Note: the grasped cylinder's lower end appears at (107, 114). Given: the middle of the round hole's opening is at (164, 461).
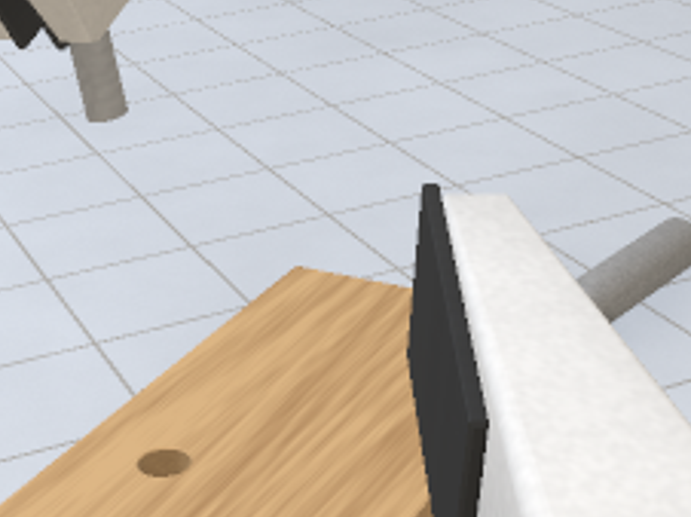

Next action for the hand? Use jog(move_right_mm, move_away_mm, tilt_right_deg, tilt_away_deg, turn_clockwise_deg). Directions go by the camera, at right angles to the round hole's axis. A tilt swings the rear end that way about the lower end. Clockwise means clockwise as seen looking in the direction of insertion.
jog(3.0, -1.0, 8, -1, 0)
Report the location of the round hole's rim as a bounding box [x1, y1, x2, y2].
[138, 447, 190, 476]
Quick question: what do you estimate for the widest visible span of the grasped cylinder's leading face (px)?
42 px
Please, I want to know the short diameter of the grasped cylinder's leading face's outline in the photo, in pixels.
13 px
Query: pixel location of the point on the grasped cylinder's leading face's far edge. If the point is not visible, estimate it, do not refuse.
(107, 108)
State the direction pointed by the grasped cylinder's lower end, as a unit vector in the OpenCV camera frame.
[0.21, 0.94, 0.28]
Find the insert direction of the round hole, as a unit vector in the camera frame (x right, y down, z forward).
[0.07, 0.95, 0.29]
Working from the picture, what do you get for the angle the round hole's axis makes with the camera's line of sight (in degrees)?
59 degrees
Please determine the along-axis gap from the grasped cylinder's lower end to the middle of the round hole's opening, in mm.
47 mm
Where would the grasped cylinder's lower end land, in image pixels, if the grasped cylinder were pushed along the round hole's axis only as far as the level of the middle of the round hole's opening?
(140, 459)
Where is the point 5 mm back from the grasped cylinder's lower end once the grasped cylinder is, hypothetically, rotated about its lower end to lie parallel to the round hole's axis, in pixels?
(103, 75)
